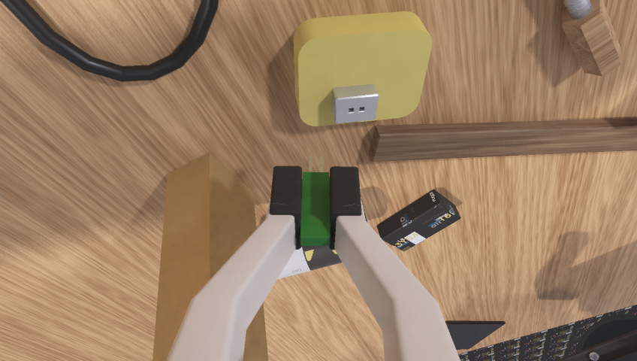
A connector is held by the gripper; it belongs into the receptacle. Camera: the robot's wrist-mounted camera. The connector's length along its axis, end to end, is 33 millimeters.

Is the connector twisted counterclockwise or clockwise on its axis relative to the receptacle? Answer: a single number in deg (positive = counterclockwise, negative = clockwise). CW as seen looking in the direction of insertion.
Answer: 0
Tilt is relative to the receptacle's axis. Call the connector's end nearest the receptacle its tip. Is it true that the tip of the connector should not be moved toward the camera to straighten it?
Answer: No
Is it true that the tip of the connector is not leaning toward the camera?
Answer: Yes
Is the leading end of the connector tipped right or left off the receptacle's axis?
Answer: right
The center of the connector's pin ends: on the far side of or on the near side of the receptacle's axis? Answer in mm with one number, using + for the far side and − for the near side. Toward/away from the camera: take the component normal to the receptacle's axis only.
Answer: 4.4
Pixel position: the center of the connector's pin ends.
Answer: x=316, y=156
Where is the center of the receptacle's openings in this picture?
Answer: x=356, y=110
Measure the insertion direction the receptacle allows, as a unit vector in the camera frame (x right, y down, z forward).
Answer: [-0.16, -0.74, 0.65]
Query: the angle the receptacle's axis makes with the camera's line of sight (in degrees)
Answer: 42 degrees
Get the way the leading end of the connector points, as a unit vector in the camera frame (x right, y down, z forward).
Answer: [0.01, -0.75, 0.67]
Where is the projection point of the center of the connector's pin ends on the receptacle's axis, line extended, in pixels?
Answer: x=364, y=132
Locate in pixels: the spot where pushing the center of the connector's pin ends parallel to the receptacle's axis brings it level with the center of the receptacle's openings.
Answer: x=310, y=133
